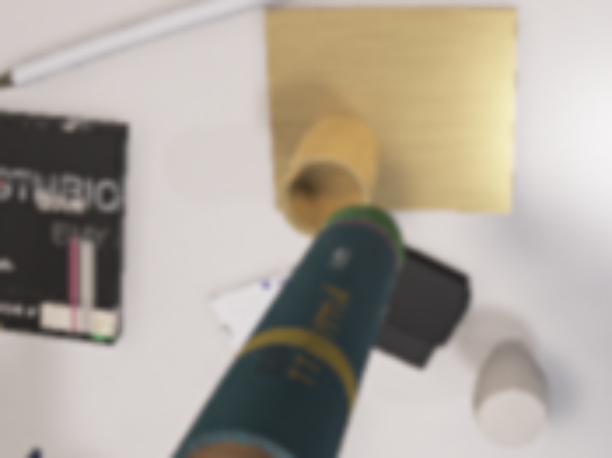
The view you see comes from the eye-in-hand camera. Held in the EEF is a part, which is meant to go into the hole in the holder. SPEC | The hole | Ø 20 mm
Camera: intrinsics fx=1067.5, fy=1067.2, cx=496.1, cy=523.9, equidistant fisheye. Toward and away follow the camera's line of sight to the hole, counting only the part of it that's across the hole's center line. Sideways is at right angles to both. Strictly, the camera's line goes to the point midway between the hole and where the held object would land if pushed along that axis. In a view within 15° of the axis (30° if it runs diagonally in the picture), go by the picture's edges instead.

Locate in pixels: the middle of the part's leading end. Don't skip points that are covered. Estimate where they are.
[361, 244]

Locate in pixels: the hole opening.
[322, 198]

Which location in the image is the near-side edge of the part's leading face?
[374, 209]

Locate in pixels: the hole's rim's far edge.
[311, 229]

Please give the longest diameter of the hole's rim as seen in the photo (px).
72 px

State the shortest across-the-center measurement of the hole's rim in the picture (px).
66 px

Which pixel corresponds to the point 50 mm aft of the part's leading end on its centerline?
[326, 316]

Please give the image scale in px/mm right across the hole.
3.6

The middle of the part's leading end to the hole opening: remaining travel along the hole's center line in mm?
Can't tell exactly at this size: roughly 47 to 78 mm. A closer look would help.

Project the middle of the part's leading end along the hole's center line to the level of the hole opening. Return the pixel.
[391, 144]

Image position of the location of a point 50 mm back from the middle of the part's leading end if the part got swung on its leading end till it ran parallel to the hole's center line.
[329, 360]

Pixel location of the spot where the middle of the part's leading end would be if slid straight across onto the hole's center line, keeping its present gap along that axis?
[277, 311]

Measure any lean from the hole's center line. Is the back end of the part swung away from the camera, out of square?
No

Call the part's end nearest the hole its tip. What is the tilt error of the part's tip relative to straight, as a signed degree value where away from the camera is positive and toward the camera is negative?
+9°

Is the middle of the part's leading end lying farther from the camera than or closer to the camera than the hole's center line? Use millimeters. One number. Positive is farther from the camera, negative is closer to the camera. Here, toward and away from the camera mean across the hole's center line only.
-21

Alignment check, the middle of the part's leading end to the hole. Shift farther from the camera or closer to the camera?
farther

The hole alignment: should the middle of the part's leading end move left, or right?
left
